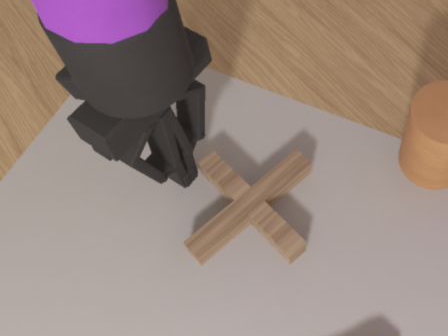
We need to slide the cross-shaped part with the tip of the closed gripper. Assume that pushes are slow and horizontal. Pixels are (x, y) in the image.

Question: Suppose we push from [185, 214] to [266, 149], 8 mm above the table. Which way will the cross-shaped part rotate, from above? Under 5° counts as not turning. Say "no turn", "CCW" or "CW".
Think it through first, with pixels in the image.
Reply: In the image, it goes mostly right.
The center of mass is at [250, 205].
The push's line passes above the center of mass.
Pushing right, above the center of mass, turns it clockwise.
Answer: CW
